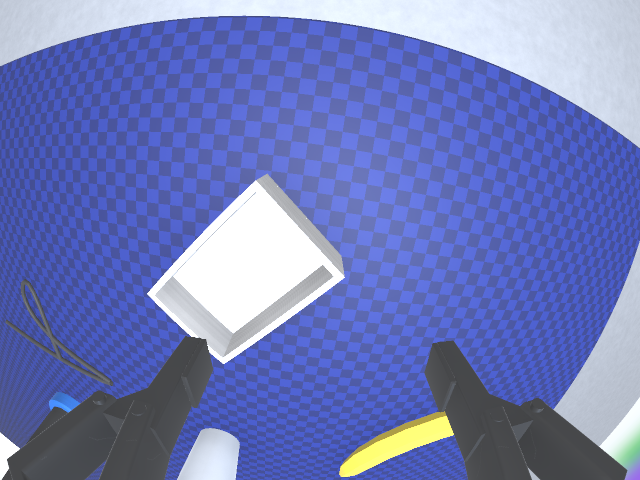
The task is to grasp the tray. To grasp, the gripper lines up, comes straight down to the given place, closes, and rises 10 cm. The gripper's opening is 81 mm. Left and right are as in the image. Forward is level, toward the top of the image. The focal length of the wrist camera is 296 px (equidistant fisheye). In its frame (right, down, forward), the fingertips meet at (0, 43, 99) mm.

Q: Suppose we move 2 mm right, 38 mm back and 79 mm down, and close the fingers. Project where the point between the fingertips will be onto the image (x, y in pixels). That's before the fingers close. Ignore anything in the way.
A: (323, 323)

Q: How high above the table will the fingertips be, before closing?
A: 11 mm

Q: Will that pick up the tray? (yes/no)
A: no
